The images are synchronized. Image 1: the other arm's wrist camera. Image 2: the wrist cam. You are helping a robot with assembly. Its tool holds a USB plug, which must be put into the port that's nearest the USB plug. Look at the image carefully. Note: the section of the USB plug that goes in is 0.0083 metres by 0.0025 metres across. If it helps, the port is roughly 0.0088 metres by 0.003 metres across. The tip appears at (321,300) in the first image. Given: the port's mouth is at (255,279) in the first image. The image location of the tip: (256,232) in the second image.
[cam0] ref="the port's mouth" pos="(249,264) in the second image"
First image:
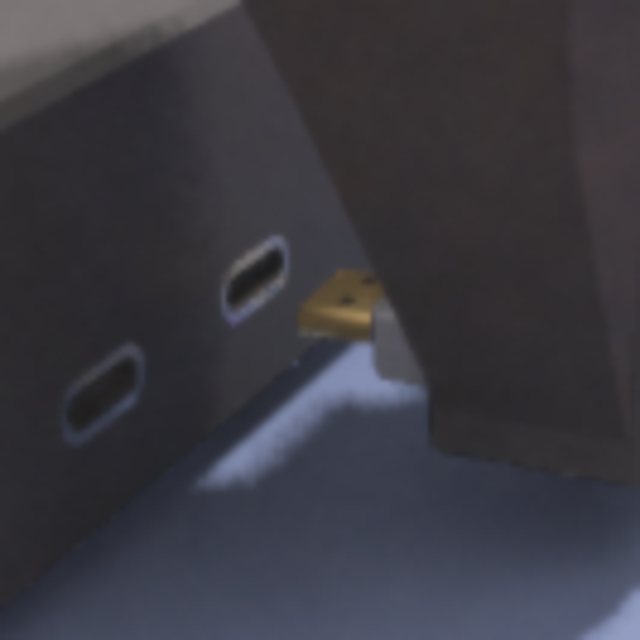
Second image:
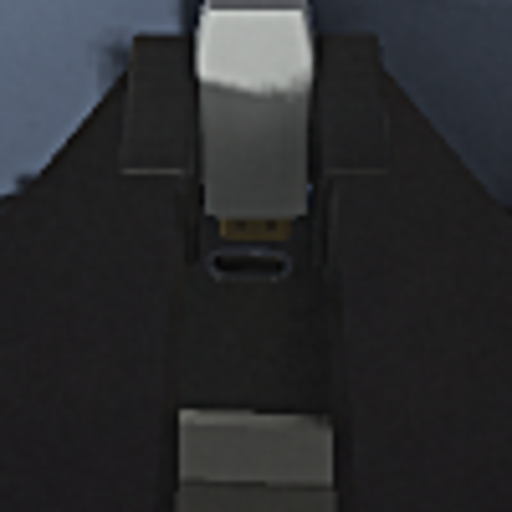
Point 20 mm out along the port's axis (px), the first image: (493,315)
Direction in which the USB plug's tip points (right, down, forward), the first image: [-0.91, -0.18, 0.37]
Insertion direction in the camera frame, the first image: [-0.91, -0.18, 0.37]
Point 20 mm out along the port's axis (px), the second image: (248,164)
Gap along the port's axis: 6.1 mm
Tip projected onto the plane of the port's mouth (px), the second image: (256,260)
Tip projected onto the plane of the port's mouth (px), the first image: (250,289)
